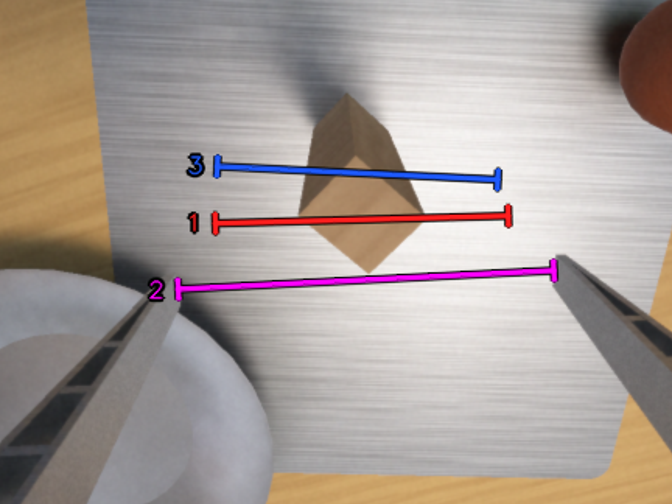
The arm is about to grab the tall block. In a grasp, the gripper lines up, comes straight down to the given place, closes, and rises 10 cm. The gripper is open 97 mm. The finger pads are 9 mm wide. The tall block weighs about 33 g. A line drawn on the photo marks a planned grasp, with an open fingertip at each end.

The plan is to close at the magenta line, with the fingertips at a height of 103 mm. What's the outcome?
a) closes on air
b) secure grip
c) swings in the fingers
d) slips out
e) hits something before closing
a
